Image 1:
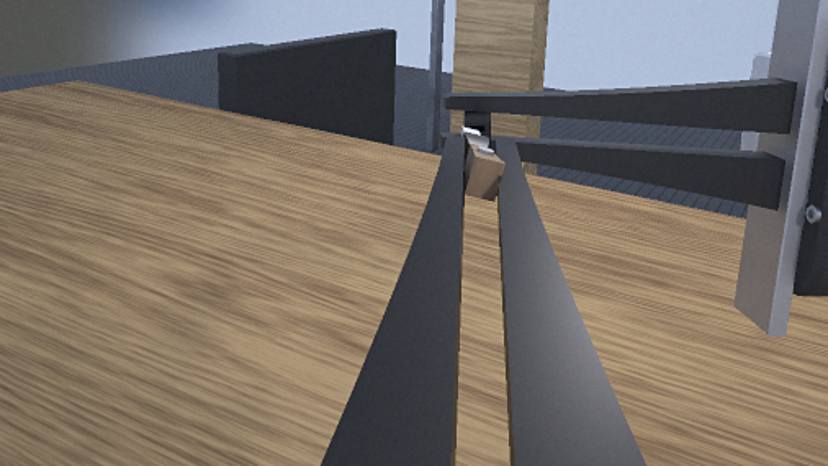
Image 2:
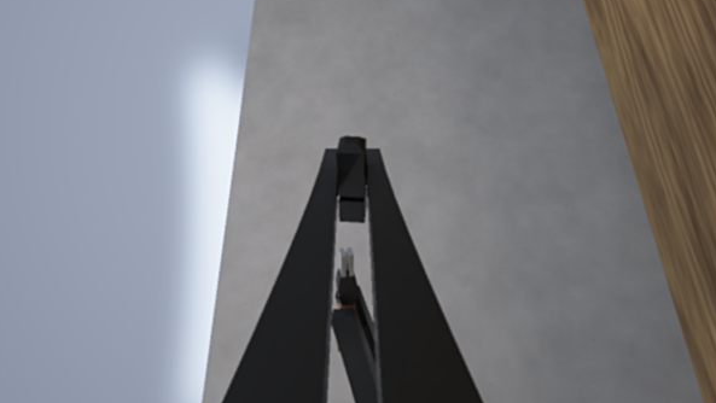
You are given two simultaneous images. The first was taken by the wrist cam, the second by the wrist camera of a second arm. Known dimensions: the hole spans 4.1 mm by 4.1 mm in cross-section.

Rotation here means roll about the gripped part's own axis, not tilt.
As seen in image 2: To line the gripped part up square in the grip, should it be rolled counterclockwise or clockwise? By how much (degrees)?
clockwise, 16°
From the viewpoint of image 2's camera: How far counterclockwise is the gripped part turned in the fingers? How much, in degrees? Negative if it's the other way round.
16
